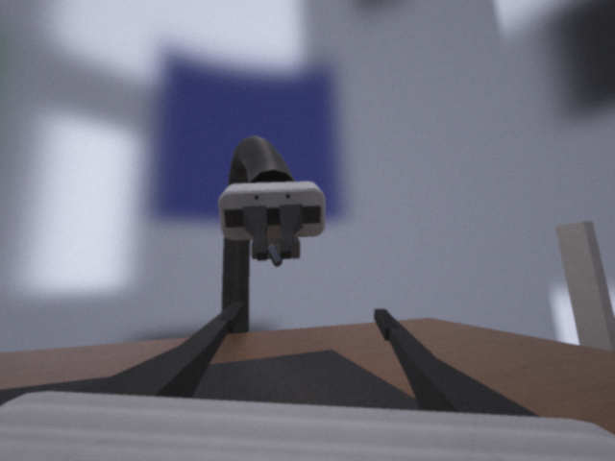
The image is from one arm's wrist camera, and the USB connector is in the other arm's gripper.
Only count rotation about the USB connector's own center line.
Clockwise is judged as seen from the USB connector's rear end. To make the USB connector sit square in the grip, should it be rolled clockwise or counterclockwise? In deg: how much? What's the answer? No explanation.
23° counterclockwise

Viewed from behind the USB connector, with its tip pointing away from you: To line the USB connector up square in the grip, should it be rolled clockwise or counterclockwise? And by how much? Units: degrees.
23° counterclockwise

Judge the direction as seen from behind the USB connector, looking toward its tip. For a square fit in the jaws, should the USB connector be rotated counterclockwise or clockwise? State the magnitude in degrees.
23° counterclockwise

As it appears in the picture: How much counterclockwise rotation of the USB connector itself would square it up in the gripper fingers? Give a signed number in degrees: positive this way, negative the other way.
-23
